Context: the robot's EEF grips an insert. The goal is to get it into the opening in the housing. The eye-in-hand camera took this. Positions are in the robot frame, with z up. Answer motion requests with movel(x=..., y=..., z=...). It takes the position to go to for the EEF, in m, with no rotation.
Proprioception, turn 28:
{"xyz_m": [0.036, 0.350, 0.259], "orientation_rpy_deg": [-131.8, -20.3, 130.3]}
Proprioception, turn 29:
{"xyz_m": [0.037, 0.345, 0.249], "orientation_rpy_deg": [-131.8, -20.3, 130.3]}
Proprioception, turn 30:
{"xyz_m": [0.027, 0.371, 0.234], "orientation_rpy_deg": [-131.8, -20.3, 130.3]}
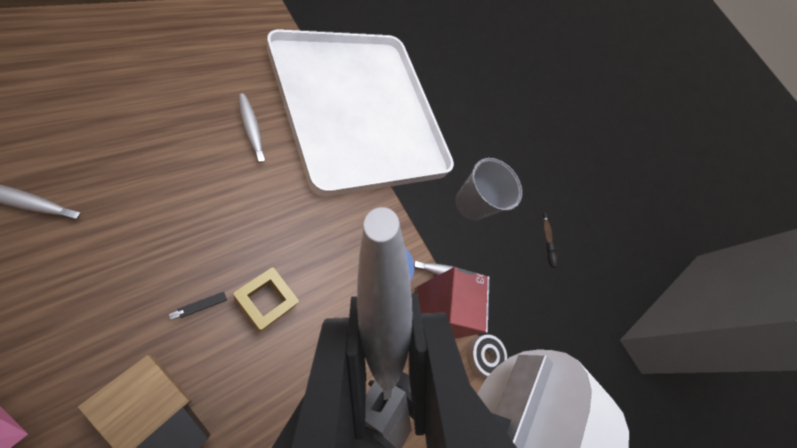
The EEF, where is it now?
[0.027, 0.371, 0.234]
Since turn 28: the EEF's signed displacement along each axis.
[-0.009, 0.021, -0.025]
